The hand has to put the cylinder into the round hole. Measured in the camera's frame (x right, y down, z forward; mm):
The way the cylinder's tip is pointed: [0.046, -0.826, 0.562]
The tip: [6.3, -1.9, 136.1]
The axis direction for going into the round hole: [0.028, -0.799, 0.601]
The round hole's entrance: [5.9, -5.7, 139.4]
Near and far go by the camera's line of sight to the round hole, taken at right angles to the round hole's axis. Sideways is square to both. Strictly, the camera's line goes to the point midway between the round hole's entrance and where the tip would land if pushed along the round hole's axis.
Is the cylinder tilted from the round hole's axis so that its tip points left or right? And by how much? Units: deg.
1 degree right
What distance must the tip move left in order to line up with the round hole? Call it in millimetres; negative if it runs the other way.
1
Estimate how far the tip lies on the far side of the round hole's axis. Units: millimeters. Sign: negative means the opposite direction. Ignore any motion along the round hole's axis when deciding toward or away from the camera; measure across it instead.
0
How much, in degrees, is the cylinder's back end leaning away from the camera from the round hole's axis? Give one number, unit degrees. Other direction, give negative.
3
